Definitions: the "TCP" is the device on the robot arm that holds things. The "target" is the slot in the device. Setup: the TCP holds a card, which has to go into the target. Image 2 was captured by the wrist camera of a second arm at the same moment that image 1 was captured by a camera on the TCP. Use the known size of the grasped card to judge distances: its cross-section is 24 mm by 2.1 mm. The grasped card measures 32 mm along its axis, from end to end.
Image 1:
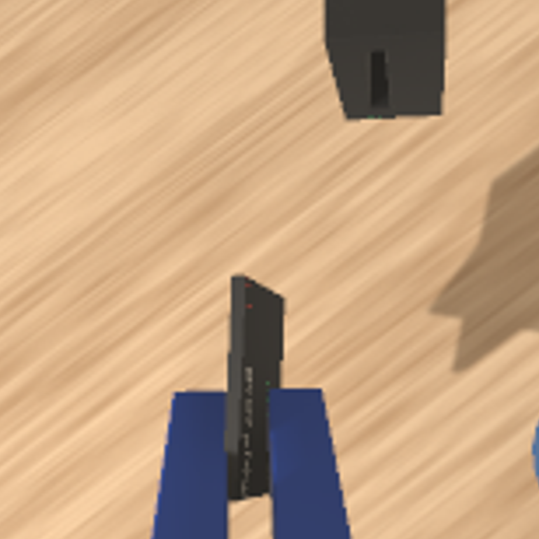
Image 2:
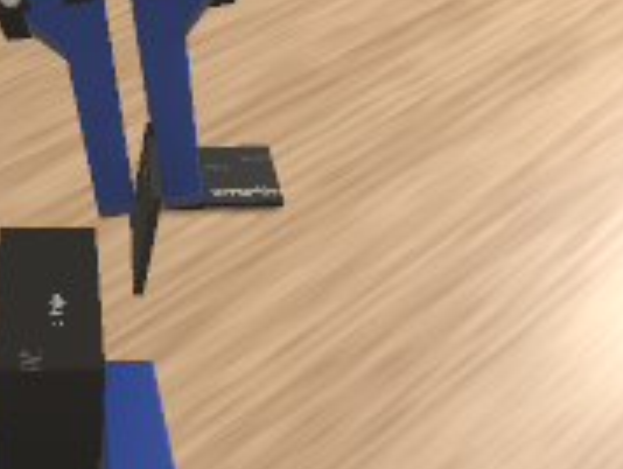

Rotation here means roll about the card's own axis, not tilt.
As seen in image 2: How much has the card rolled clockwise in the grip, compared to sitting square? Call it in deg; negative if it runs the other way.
16
